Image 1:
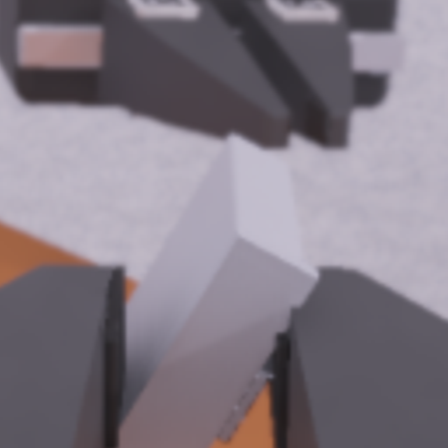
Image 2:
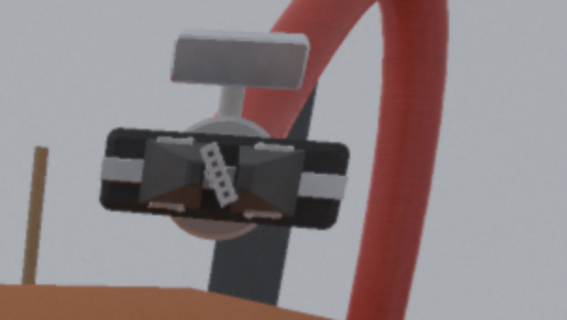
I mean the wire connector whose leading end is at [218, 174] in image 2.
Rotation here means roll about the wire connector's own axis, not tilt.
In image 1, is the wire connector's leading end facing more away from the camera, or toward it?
away

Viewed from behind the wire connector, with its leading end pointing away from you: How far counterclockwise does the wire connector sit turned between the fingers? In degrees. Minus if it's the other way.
-29
